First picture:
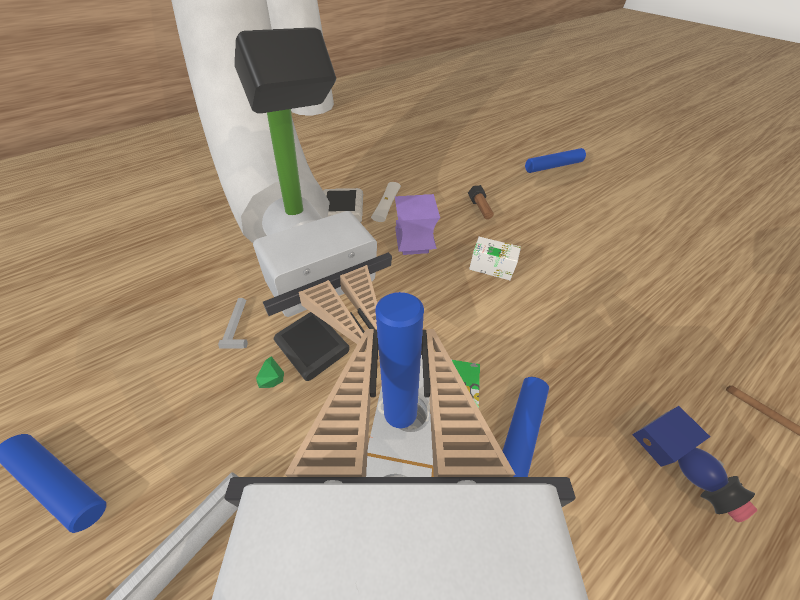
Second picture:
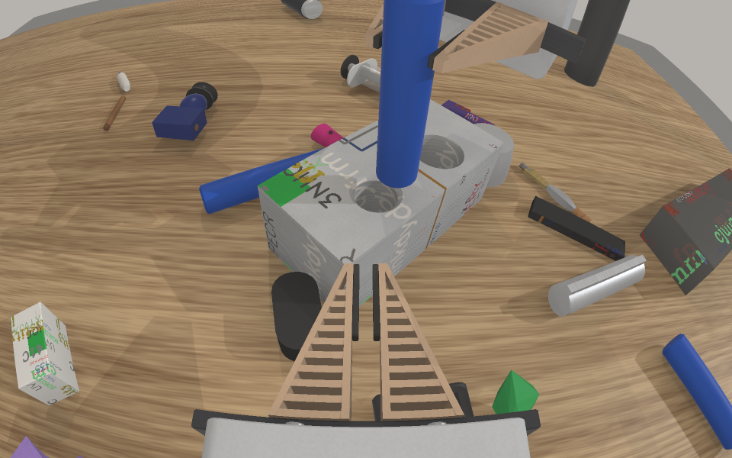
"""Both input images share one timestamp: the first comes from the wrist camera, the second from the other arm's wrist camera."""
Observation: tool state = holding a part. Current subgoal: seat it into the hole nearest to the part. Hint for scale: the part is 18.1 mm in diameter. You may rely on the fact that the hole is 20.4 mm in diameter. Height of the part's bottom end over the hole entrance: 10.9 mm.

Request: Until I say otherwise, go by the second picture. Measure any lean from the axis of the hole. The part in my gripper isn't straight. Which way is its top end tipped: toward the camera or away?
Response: Toward the camera.

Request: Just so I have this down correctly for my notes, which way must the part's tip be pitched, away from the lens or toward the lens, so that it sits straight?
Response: Toward

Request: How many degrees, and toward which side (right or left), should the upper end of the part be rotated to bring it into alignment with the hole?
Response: 3.0° to the right

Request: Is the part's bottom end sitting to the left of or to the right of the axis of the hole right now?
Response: right

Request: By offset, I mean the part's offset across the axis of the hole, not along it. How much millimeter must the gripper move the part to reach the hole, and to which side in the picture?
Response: 8 mm to the left

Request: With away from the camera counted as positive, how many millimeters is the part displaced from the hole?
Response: 2 mm
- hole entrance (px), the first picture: (410, 410)
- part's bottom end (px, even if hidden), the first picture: (400, 413)
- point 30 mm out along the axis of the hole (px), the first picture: (411, 390)
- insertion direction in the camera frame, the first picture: [0.00, 0.62, 0.79]
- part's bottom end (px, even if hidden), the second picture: (396, 174)
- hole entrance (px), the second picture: (376, 192)
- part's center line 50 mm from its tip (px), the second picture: (406, 78)
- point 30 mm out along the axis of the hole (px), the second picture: (383, 139)
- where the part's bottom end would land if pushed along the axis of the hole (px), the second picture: (393, 191)
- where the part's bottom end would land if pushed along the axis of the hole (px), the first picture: (400, 419)
